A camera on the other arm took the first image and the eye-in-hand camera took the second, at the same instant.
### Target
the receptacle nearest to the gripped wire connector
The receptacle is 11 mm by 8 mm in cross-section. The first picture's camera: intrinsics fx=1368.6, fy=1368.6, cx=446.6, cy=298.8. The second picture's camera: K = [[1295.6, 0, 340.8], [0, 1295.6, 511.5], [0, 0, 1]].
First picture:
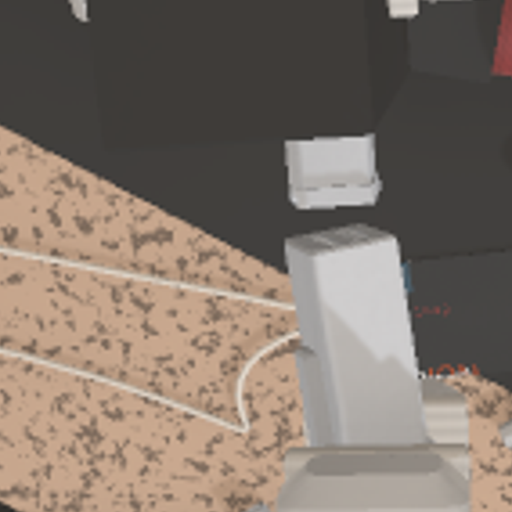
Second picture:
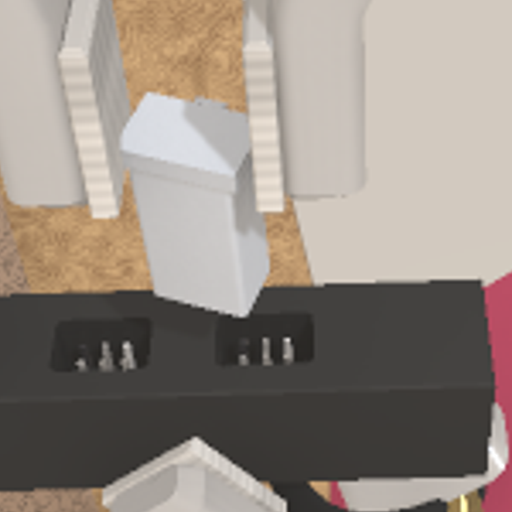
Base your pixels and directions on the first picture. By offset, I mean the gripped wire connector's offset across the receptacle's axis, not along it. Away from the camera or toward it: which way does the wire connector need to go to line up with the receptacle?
toward

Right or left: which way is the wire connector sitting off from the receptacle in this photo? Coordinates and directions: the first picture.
right

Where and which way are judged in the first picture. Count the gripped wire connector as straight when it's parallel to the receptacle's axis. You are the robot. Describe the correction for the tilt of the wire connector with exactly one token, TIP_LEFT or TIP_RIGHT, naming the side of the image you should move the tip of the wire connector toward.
TIP_RIGHT
